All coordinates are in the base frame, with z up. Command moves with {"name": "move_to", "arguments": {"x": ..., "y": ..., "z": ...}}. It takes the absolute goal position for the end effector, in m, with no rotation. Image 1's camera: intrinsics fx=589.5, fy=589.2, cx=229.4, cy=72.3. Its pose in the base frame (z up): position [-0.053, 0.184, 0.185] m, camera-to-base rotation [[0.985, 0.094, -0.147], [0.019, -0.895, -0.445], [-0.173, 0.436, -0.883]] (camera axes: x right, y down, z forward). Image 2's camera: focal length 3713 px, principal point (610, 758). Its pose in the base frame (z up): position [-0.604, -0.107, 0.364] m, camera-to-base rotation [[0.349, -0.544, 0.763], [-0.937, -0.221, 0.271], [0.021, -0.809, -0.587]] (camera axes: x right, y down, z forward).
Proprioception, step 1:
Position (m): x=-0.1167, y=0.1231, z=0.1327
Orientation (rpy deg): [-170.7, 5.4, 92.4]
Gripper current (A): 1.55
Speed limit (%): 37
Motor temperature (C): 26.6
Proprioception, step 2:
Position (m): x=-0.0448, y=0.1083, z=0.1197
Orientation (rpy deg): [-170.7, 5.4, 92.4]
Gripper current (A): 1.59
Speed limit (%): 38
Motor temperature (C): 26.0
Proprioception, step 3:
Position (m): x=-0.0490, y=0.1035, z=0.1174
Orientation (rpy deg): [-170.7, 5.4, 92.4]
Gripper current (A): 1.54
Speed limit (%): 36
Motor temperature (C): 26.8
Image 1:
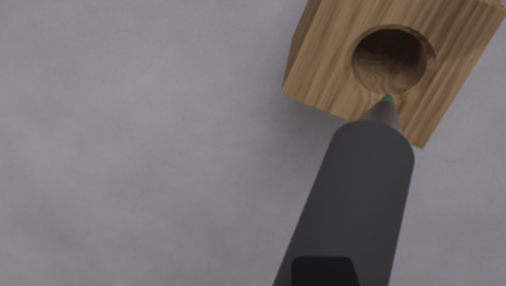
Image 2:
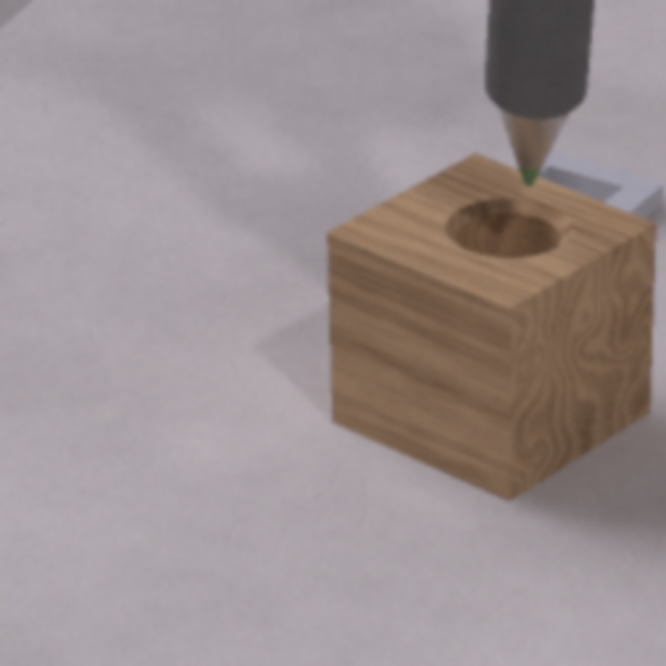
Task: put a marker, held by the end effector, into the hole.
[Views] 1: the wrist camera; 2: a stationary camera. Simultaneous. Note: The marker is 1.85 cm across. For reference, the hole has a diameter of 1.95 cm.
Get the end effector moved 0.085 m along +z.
{"name": "move_to", "arguments": {"x": -0.0490, "y": 0.1035, "z": 0.2024}}
